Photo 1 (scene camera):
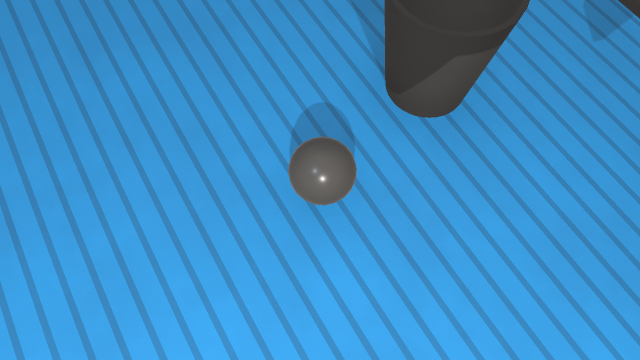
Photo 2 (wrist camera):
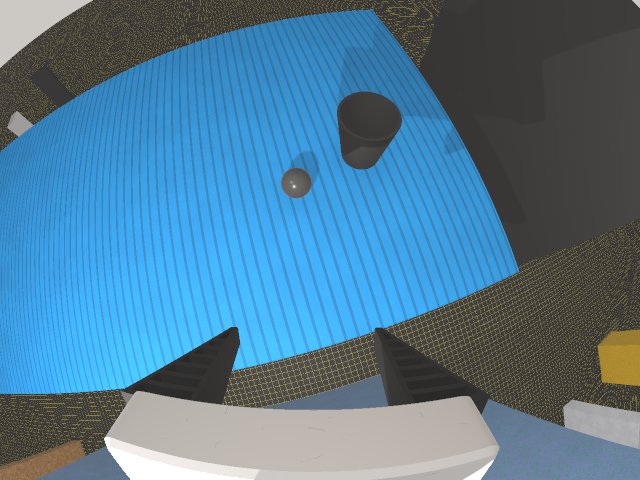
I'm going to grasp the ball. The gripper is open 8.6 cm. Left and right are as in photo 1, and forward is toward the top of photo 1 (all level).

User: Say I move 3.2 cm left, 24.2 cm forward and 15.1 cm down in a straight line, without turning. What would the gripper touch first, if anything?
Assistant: The cup
